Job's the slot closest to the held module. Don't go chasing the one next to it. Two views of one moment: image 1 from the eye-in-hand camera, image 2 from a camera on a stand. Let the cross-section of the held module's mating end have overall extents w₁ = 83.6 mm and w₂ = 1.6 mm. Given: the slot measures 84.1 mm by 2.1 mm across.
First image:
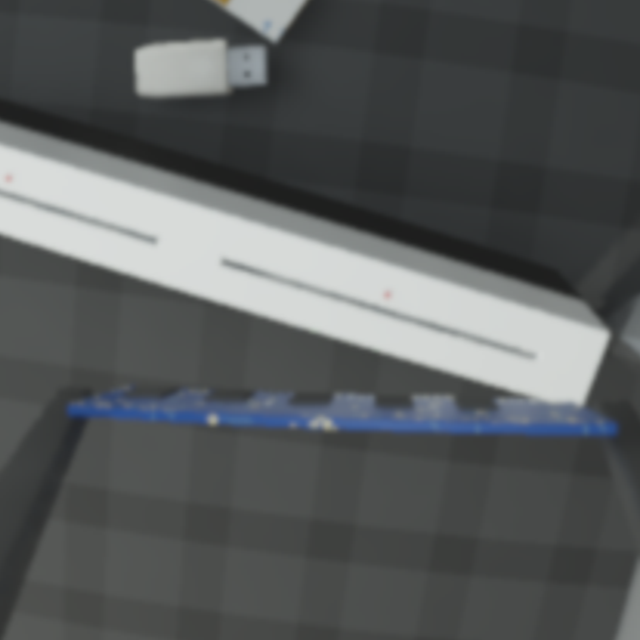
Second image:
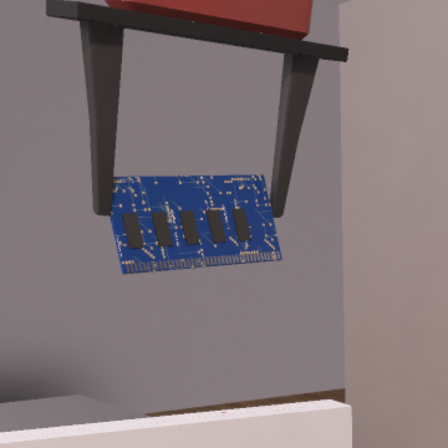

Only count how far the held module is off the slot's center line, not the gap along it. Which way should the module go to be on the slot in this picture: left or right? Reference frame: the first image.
right

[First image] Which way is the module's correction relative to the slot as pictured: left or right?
Right

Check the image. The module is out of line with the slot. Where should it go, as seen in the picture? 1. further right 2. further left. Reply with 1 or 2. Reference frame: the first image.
1

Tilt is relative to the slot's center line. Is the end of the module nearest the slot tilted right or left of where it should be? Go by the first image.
right

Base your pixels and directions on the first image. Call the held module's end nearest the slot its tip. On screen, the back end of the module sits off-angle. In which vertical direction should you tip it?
Down

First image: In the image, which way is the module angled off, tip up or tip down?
Tip down

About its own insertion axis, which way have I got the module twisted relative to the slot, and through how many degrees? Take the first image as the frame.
Counterclockwise, through 16 degrees.
